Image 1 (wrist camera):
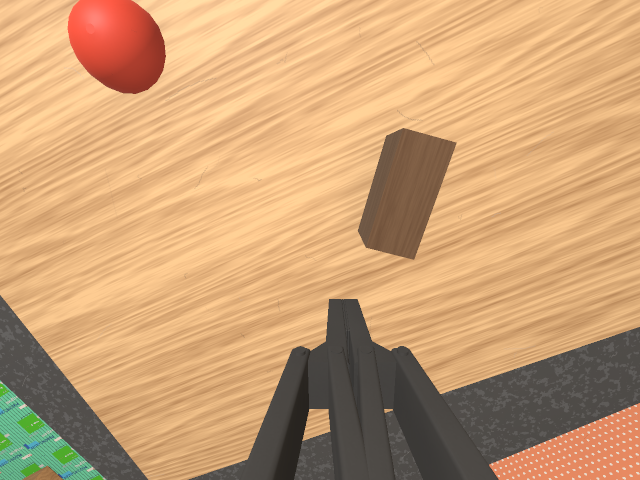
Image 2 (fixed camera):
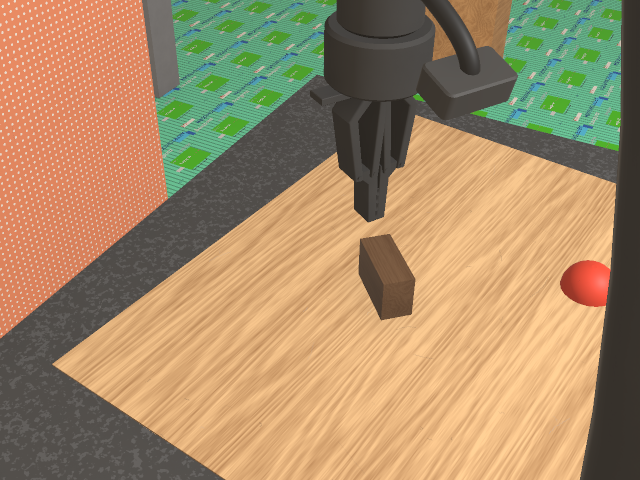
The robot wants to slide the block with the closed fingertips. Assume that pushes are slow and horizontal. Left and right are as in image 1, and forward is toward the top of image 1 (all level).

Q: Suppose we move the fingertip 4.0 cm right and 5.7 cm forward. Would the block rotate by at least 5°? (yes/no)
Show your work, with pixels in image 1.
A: The push goes from (343, 316) to (418, 222).
In image 1, it goes mostly up.
The center of mass is at (399, 193).
The push's line passes right of the center of mass.
Pushing up, right of the center of mass, turns it counterclockwise.
Answer: yes

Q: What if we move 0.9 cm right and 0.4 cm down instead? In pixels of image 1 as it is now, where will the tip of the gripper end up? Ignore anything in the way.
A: (357, 313)

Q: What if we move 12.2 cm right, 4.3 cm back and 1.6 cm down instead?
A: (518, 362)
